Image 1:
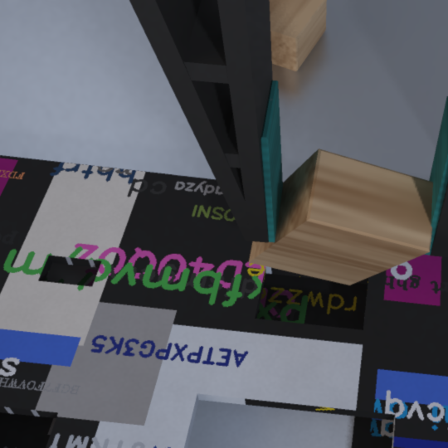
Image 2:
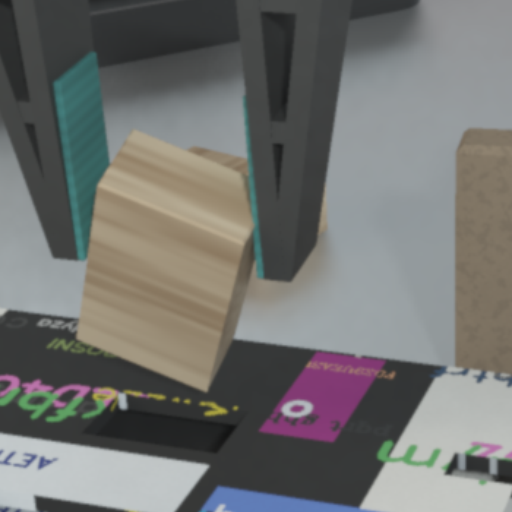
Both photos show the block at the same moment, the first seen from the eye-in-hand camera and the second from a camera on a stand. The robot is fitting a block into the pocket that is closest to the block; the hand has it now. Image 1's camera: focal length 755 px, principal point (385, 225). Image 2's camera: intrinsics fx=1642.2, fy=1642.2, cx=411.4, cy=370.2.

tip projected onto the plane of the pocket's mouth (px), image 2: (163, 406)
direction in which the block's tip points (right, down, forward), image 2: [-0.24, 0.57, 0.79]

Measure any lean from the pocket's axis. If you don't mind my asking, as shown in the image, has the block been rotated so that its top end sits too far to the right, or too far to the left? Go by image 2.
Its top end sits 10° too far to the right.

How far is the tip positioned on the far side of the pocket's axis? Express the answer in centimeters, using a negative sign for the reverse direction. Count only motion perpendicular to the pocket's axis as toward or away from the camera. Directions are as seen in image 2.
0.52

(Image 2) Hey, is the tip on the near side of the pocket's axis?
no
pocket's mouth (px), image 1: (313, 297)
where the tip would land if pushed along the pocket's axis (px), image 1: (304, 278)
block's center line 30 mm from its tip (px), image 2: (181, 217)
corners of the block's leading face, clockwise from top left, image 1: (259, 204), (357, 229), (348, 285), (248, 262)
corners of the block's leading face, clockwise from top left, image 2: (108, 284), (234, 336), (206, 393), (76, 340)
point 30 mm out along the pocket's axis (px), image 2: (149, 250)

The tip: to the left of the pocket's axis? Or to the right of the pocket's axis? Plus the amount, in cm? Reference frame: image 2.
left, 0.02 cm

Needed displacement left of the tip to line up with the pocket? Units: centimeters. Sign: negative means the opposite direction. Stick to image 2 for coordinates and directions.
-0.02
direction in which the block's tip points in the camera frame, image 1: [-0.41, 0.22, 0.89]

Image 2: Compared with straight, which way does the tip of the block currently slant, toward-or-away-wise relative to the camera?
Away from the camera

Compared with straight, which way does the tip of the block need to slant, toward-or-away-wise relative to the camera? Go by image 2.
Toward the camera
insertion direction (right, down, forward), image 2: [0.01, 0.88, 0.48]
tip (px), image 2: (156, 338)

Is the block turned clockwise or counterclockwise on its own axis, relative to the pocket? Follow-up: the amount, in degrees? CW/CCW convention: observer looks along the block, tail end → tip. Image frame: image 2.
counterclockwise, 2°

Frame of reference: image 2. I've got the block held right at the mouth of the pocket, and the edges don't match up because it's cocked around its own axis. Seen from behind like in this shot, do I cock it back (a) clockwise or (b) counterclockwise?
a
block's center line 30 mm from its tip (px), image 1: (359, 211)
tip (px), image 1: (304, 245)
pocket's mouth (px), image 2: (165, 422)
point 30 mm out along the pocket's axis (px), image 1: (315, 211)

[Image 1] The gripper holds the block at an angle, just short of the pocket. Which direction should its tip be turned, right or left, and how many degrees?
Right, 18 degrees

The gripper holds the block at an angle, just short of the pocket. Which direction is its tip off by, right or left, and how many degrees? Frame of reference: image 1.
Left, 18 degrees
